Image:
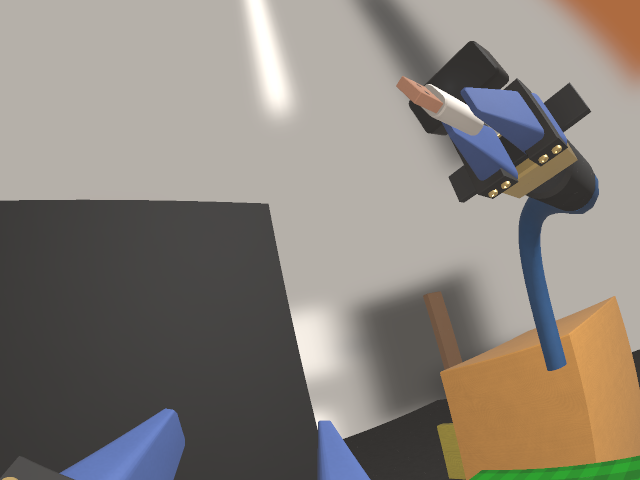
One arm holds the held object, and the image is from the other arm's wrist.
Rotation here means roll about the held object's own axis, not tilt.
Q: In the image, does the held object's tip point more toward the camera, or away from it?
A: Toward

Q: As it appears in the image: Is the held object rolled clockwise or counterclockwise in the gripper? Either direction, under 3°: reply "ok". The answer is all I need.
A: Counterclockwise

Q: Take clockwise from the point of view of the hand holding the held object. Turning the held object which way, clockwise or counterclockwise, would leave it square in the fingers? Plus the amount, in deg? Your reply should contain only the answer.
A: 14° counterclockwise
